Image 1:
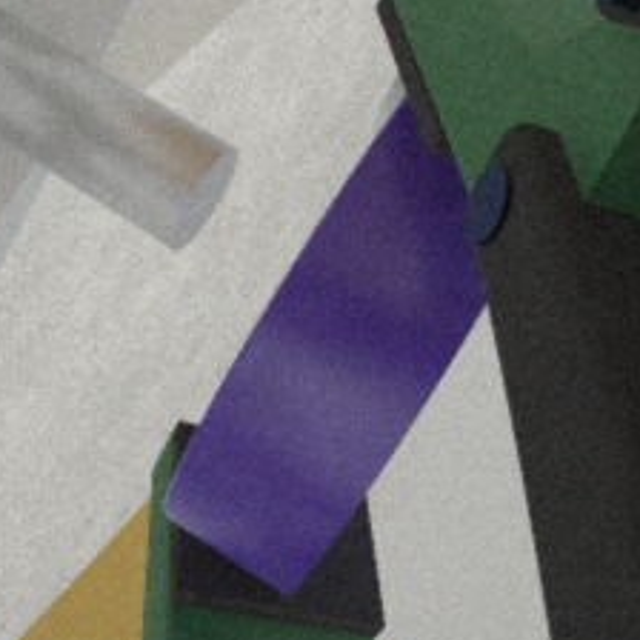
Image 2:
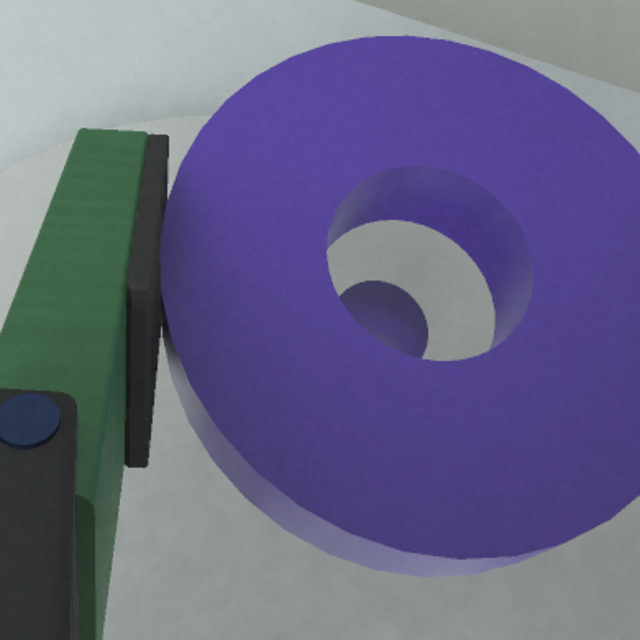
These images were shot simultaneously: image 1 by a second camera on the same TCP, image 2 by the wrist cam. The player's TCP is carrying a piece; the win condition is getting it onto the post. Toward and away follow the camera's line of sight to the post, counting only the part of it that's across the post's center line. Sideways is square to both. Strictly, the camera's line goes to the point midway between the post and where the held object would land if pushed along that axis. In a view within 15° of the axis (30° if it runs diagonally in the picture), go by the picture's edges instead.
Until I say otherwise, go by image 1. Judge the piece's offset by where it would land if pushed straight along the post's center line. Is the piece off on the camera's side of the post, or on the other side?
the camera's side
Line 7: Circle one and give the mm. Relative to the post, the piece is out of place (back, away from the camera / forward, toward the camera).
Forward, toward the camera, 2.0 mm
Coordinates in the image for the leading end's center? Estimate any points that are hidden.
(321, 284)
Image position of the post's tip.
(206, 200)
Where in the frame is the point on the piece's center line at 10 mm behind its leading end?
(407, 336)
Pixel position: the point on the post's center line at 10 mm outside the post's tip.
(288, 250)
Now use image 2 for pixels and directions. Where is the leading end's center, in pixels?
(402, 305)
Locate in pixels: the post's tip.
(379, 327)
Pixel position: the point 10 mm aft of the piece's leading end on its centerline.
(421, 272)
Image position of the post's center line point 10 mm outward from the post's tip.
(393, 300)
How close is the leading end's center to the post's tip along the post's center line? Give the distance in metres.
0.0149 m
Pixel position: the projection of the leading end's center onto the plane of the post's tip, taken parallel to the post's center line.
(379, 345)
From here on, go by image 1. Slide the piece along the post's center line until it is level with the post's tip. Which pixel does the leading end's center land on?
(196, 207)
